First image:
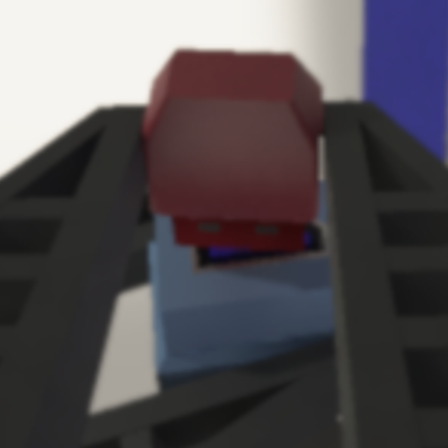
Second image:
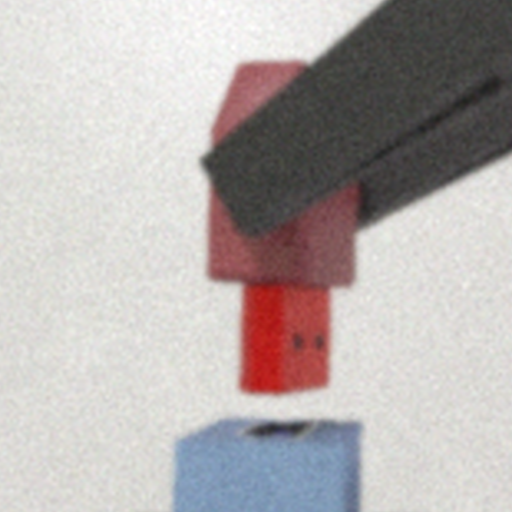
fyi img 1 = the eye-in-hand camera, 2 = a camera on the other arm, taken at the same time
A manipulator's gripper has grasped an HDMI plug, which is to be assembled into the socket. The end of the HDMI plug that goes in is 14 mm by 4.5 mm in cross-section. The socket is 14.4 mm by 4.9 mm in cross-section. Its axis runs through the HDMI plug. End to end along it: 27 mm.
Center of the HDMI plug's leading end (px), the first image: (241, 231)
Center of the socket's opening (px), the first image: (259, 240)
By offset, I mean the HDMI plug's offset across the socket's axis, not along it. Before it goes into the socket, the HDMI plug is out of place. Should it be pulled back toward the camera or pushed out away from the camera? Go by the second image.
Pushed out
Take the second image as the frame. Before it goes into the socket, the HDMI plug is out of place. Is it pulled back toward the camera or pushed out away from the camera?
Pulled back
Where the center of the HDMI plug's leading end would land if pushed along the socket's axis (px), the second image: (281, 431)
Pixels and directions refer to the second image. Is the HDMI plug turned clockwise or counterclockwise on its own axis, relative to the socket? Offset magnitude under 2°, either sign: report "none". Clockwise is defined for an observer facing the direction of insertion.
Clockwise
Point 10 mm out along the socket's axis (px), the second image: (280, 314)
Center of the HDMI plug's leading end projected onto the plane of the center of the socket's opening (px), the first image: (242, 247)
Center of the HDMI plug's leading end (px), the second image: (282, 391)
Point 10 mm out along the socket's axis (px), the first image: (257, 190)
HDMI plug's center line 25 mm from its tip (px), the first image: (232, 89)
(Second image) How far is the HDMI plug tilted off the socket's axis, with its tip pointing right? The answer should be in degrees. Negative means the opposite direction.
0
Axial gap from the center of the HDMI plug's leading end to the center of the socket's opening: 3.4 mm
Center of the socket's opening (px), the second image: (277, 429)
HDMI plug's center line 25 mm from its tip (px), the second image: (289, 100)
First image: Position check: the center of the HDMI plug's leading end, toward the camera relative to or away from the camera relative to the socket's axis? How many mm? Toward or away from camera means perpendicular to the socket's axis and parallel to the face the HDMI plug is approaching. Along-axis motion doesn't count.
Toward, 0.7 mm
